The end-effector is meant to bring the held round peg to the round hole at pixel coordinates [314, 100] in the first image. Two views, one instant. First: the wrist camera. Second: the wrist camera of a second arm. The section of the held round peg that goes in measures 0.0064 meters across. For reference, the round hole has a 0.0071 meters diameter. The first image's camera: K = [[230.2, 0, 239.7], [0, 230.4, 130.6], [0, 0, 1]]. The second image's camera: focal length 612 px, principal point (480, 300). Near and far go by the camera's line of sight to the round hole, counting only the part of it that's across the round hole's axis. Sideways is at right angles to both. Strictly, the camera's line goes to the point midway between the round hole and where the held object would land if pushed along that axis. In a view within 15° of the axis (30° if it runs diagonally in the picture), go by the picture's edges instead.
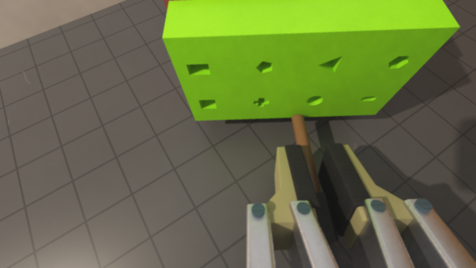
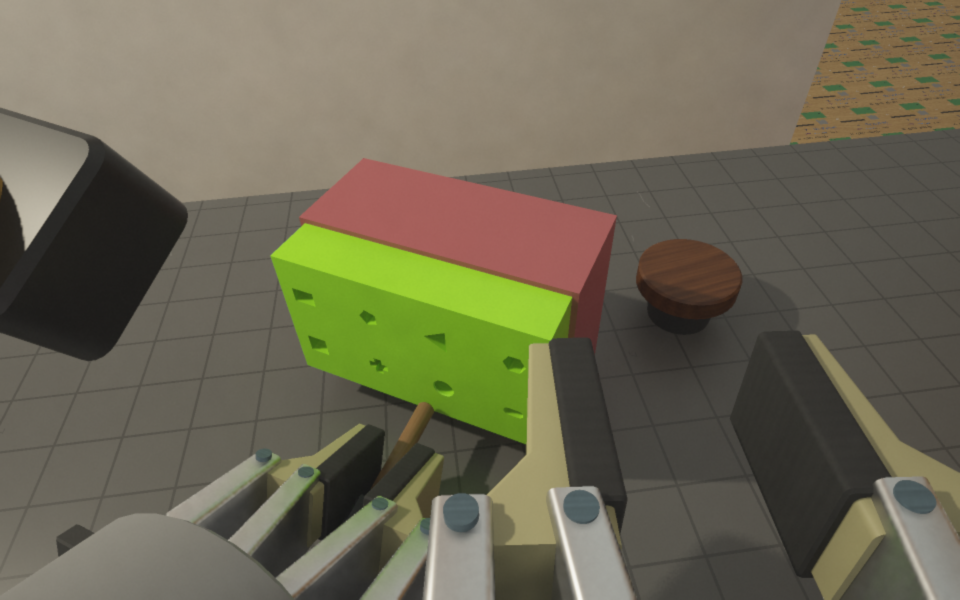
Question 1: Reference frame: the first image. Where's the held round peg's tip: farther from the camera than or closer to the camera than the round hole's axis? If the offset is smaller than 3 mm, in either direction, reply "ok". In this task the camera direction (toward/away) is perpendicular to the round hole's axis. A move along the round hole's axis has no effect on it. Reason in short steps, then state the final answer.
The first image: tip at (297, 116), round hole at (314, 100)
The second image: tip at (427, 406), round hole at (443, 388)
Let g be the gap along the axis, d the offset away from the first image's camera, and s the offset to the right in the first image
s ≈ -9.8 mm
In the first image it looks 5.9 mm out along the axis: 0.85 g + 0.53 d + 0.03 s = 5.9
In the second image it looks -1.6 mm across the axis (right is positive): 0.65 d + 0.76 s = -1.6
Solving: g = 1.7 mm, d = 9.0 mm
=> Farther
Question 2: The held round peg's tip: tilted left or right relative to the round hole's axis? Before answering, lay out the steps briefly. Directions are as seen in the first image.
Tip at (297, 116)
50 mm back along its center line: (318, 215)
If it were straight, that would be at (312, 215)
The difference has a component of 5.5 px right
At about 2.39 px/mm, that's 5.5 / 2.39 = 2.3 mm
Its rear end leans asin(2.3 / 50) = 3° that way, so its tip points left
=> Left
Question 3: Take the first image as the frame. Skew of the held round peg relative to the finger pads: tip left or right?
Left
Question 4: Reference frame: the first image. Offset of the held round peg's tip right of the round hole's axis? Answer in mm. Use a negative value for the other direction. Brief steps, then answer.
Tip at (297, 116), round hole at (314, 100)
Gap along the axis ≈ 1.7 mm
Pushed straight in, it lands at (296, 113)
Its miss has a component of 20.0 px left
Scale that way ≈ 2.03 px/mm
Offset = 20.0 / 2.03 = 9.9 mm
=> -9.9
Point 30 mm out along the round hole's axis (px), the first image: (326, 158)
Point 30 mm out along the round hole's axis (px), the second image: (400, 457)
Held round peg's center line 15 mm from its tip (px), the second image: (409, 439)
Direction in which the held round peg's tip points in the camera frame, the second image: [0.36, -0.65, 0.67]
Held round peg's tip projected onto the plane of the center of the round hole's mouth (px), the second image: (429, 402)
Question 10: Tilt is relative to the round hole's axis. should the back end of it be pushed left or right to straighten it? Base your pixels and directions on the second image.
left
